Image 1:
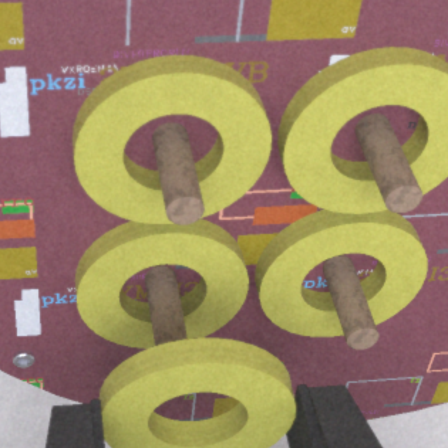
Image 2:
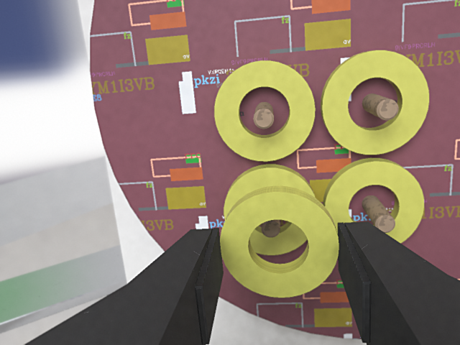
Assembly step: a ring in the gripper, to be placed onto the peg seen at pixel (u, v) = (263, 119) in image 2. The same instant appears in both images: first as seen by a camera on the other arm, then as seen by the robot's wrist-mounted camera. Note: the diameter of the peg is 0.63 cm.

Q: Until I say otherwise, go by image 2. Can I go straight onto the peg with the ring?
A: Not yet. Swing the ring's back end 3 deg to the right and 2 deg nearer to the camera, pivoting on its leading end. Shift the ring 35.0 mm nearer to the camera. Then guide it straight on.

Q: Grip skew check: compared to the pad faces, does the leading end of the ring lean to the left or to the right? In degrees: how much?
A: right, 3 deg

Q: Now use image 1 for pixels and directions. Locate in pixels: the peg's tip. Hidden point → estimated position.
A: (185,213)

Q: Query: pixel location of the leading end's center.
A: (195,394)

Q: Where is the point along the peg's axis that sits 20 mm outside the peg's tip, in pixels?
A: (205,307)

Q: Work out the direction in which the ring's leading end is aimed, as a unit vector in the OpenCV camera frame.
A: [-0.06, -0.71, 0.70]

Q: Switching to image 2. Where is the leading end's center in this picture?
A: (278,238)

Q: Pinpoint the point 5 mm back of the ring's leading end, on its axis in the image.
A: (278,246)

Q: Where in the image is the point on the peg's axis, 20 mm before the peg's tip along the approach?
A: (263,130)

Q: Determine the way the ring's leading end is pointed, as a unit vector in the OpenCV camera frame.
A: [0.13, -0.31, 0.94]

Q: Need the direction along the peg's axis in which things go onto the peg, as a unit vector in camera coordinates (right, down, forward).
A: [0.09, -0.27, 0.96]

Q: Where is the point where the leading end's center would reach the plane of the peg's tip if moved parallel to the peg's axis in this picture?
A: (277,224)

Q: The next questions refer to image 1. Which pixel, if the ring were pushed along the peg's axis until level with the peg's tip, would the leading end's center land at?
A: (186,347)
